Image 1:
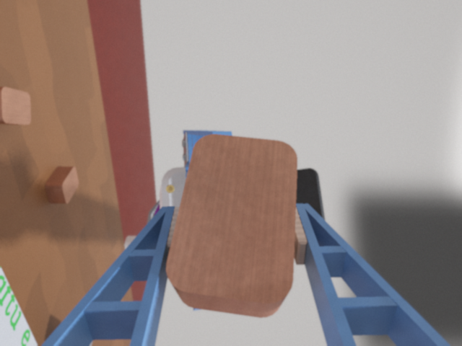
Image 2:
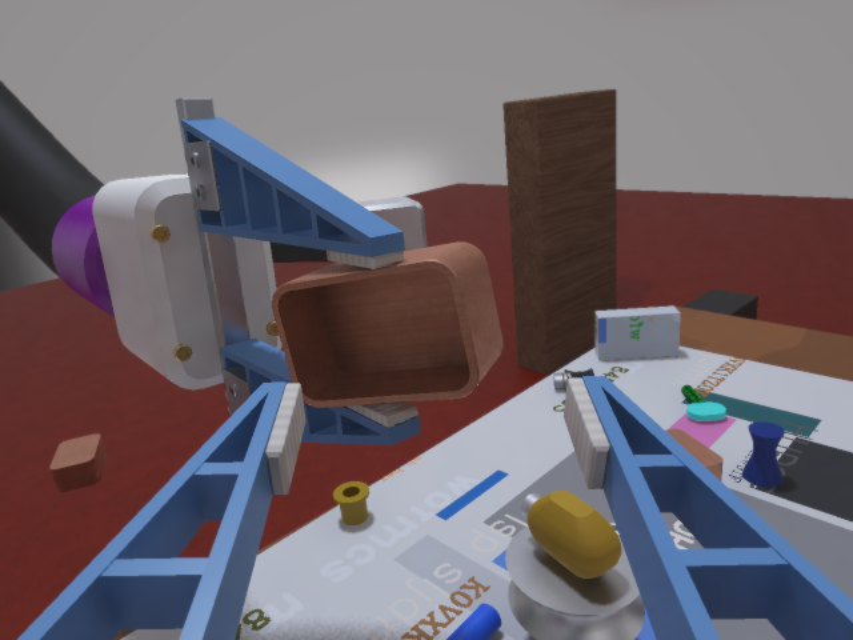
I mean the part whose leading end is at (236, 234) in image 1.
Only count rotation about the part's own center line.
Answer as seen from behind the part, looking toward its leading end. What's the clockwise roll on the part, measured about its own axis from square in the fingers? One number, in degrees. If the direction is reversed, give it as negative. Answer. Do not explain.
9

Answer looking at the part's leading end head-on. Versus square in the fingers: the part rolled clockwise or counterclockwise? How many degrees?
Counterclockwise, 9°
